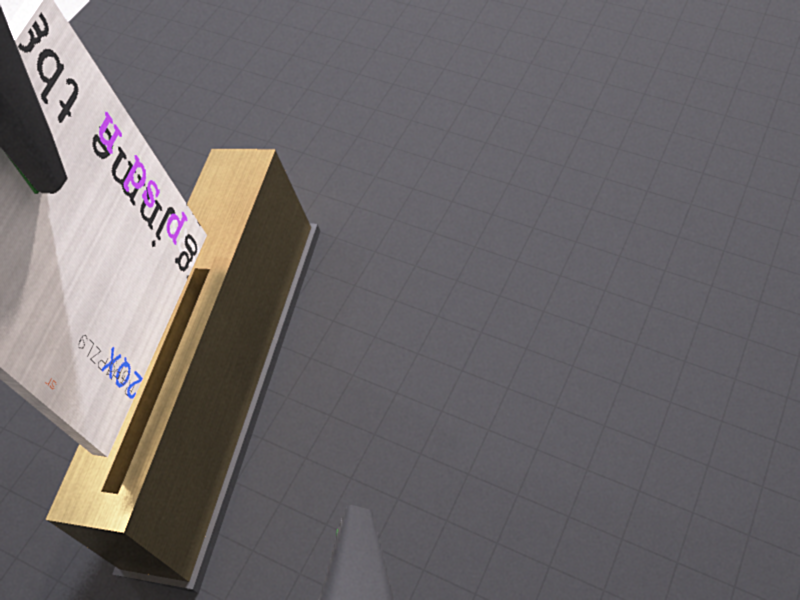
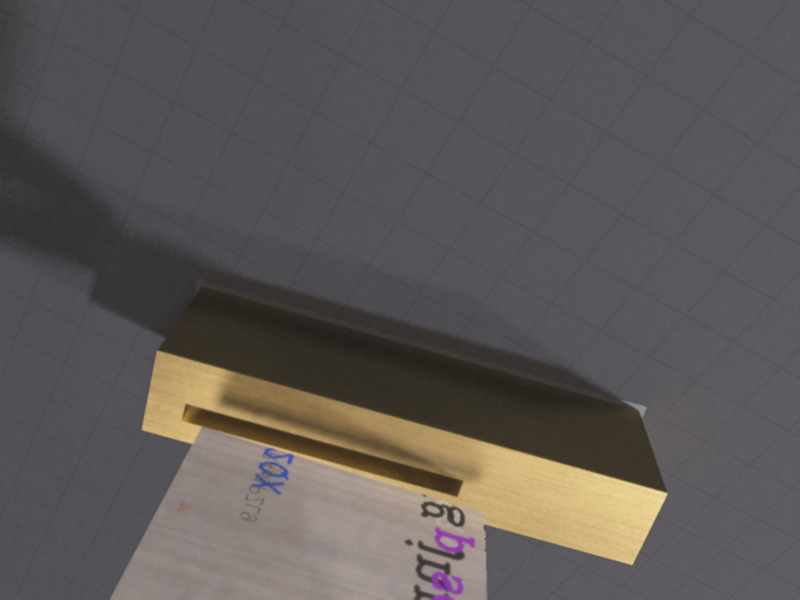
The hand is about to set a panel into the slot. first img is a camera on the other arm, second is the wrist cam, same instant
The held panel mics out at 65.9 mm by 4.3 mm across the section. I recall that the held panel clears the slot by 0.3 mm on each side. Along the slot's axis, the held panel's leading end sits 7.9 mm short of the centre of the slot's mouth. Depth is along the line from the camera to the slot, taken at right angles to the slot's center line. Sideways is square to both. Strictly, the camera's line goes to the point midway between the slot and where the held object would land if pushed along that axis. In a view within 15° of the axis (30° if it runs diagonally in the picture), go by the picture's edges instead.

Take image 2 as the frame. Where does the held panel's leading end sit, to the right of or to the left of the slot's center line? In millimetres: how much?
5.6 mm right
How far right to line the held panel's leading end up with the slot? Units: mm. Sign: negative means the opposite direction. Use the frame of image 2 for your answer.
-5.6
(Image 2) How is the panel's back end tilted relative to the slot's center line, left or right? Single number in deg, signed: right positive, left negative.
0
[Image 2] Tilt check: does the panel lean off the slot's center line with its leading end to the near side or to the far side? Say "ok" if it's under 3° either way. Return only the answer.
ok
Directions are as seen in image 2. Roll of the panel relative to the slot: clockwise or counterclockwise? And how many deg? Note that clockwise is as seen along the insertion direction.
2° clockwise
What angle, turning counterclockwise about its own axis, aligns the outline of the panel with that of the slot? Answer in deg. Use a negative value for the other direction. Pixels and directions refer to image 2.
2
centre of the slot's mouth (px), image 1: (159, 372)
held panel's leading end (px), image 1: (154, 337)
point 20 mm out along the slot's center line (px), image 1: (123, 330)
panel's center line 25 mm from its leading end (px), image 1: (105, 280)
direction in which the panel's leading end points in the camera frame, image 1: [0.23, 0.56, 0.80]
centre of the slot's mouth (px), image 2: (323, 450)
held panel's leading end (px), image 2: (342, 477)
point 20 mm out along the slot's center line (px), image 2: (309, 503)
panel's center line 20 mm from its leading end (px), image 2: (329, 533)
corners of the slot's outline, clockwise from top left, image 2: (185, 403), (463, 480), (457, 497), (181, 421)
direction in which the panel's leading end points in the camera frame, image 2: [0.07, -0.38, 0.92]
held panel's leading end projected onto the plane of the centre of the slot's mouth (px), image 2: (346, 457)
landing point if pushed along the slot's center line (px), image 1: (167, 353)
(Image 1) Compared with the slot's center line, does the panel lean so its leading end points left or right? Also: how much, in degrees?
1° right
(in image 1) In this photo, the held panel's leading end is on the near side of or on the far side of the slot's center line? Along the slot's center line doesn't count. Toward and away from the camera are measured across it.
far side
